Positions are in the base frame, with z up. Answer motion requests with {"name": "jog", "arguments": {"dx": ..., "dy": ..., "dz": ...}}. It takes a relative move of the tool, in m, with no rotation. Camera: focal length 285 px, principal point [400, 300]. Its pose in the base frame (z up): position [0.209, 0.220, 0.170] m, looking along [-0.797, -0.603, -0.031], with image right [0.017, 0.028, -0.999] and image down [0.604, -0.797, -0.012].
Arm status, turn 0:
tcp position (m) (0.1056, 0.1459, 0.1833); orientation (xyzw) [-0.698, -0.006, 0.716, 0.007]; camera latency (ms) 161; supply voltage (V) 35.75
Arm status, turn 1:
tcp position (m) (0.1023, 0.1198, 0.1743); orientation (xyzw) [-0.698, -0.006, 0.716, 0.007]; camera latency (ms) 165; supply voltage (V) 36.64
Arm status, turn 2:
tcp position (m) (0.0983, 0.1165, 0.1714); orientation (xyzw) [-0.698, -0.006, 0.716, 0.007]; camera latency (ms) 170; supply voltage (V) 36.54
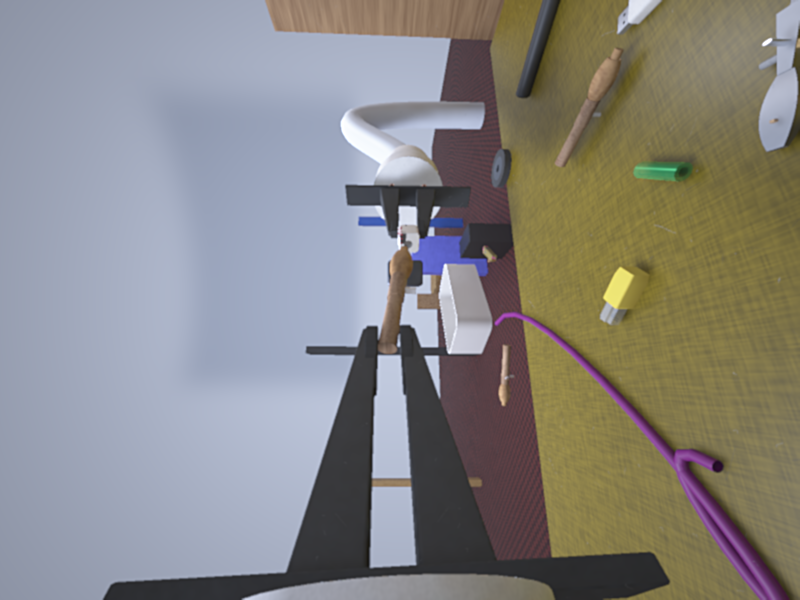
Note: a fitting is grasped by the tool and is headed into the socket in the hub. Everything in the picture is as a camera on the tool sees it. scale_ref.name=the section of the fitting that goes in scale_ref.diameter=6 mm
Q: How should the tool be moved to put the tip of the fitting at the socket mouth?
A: {"name": "jog", "arguments": {"dx": -0.0183, "dy": -0.0053, "dz": -0.0038}}
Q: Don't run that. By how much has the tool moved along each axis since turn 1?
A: (-0.0040, -0.0033, -0.0029)
